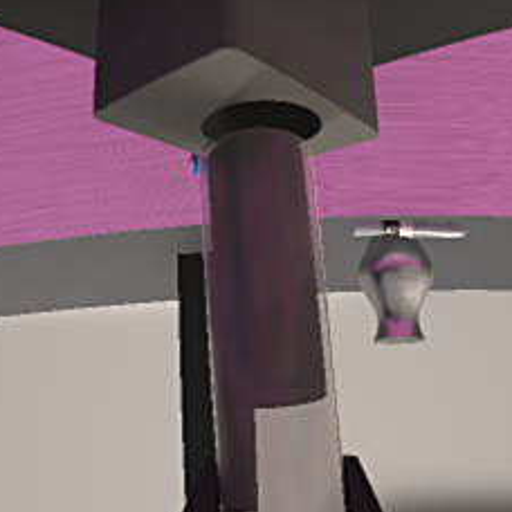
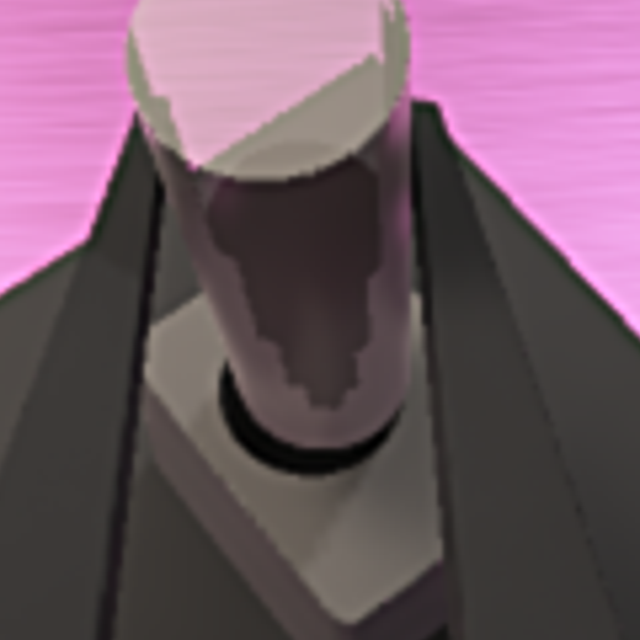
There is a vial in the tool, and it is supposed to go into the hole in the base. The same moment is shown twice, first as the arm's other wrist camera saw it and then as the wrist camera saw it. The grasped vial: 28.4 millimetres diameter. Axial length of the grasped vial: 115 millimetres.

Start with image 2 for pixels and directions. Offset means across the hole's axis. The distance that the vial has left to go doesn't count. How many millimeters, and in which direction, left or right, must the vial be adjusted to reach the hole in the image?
2.2 mm, left

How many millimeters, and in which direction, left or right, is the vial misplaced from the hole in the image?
2.2 mm, right

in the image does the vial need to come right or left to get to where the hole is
left

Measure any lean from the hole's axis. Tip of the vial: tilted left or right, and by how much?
Right by 3°

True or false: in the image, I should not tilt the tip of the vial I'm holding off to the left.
False

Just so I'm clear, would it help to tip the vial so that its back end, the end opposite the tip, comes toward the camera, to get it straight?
No

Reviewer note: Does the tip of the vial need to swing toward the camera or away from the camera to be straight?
The tip needs to swing 7° toward the camera.

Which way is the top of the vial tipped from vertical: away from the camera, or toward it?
toward
